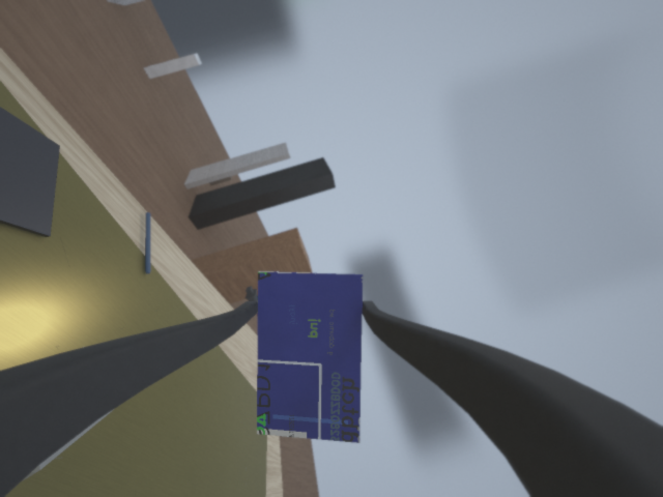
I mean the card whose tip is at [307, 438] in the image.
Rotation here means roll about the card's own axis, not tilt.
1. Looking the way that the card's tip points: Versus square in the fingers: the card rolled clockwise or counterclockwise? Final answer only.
clockwise

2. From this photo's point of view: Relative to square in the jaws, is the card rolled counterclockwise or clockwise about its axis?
clockwise

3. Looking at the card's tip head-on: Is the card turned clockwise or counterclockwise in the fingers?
counterclockwise
